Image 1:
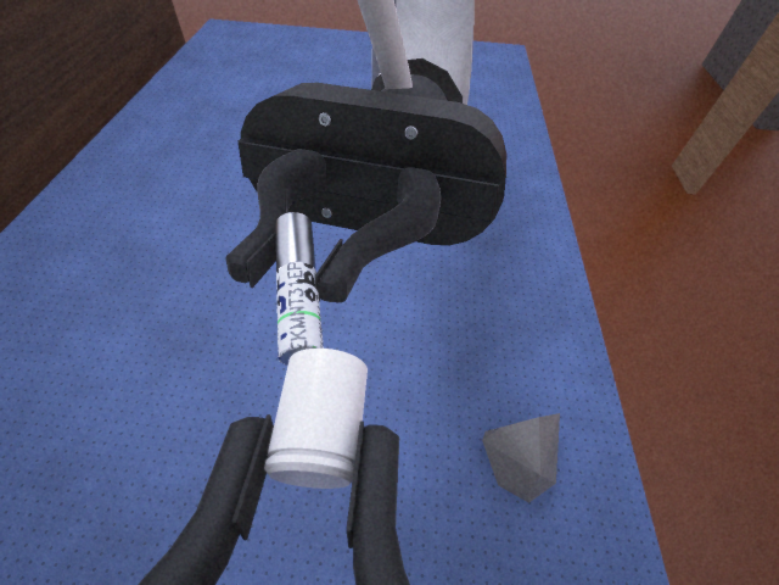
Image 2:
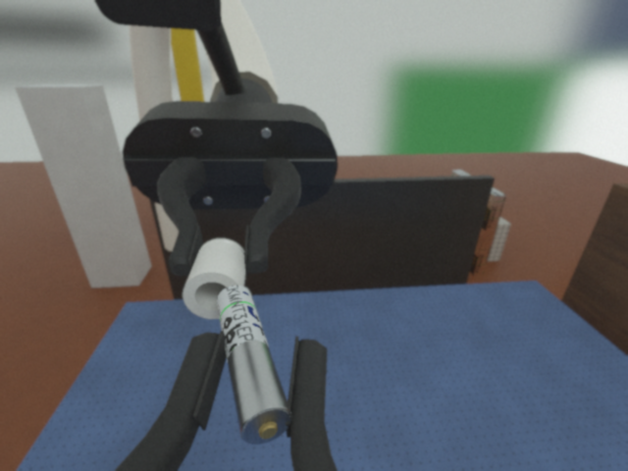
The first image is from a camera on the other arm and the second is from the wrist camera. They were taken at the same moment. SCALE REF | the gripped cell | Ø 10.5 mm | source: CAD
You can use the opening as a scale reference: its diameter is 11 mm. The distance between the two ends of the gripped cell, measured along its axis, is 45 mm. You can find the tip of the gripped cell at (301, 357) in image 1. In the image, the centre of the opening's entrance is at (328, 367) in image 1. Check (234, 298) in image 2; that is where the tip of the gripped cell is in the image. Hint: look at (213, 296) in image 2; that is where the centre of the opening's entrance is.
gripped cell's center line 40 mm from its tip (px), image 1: (294, 234)
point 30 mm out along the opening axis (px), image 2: (192, 374)
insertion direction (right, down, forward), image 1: [-0.06, 0.81, -0.59]
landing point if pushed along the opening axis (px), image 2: (234, 295)
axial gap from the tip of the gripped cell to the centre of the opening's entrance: 0.19 cm
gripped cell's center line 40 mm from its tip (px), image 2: (262, 409)
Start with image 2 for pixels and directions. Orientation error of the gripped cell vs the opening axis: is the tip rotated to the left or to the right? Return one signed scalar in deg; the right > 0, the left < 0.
-13
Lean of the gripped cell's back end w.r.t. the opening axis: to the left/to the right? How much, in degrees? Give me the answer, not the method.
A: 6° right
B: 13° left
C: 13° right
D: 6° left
C
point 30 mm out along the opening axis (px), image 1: (345, 266)
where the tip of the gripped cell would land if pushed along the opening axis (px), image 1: (299, 365)
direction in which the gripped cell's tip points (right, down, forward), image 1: [0.18, 0.80, -0.57]
